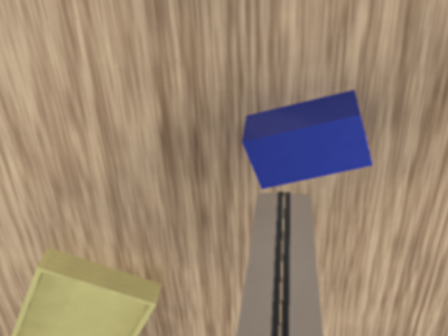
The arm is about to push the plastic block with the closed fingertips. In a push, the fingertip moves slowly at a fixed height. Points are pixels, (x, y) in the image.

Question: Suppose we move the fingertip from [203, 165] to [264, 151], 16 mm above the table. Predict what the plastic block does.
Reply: It slides along with almost no turn.
